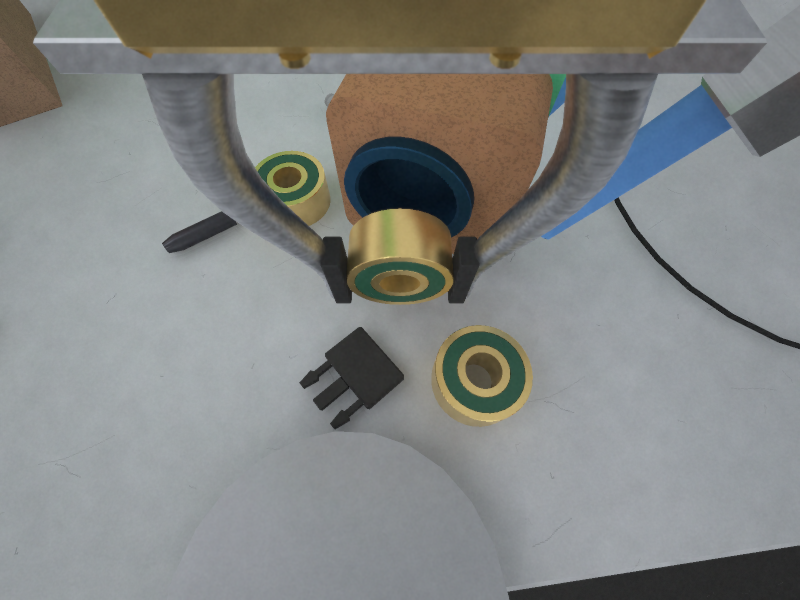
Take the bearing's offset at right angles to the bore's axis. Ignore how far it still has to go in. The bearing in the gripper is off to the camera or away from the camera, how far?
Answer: Away from the camera, 7 mm.
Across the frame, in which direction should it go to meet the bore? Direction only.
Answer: left
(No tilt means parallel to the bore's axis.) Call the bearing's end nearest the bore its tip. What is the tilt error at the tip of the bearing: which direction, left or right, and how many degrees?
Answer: Left, 16°
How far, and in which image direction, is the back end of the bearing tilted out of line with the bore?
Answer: 16° to the right
